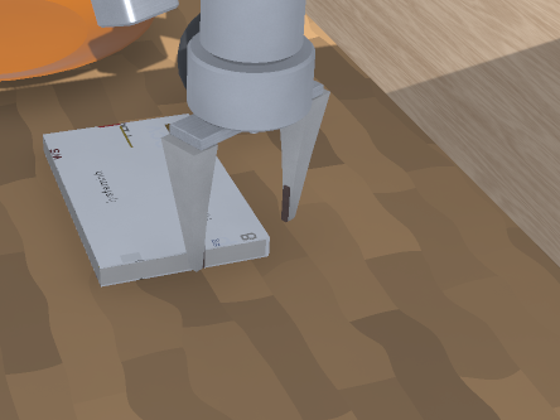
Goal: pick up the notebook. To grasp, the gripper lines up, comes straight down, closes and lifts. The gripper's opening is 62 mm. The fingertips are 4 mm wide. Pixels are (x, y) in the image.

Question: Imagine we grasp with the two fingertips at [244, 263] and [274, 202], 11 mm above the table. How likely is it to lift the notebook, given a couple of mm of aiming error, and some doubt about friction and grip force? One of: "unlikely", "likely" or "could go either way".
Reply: unlikely
